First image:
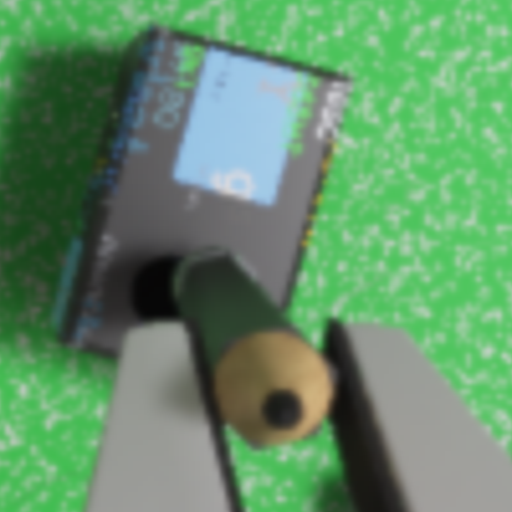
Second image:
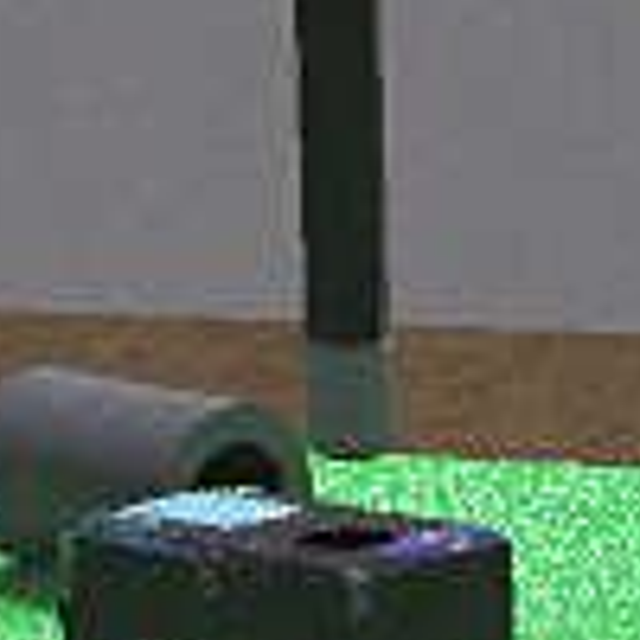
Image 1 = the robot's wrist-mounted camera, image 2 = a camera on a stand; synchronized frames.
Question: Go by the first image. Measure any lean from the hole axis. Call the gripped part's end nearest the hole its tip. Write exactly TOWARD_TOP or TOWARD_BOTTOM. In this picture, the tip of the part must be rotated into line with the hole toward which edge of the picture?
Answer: TOWARD_BOTTOM

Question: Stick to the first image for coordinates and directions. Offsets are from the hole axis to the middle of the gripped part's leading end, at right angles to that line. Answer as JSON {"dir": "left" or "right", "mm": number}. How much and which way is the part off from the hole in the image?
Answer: {"dir": "right", "mm": 4.8}

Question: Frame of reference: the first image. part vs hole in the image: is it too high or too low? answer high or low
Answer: high

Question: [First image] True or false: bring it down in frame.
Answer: True

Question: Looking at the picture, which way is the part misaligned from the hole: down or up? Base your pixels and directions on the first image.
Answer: Up

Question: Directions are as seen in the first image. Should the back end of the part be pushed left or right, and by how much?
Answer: Right, 4°
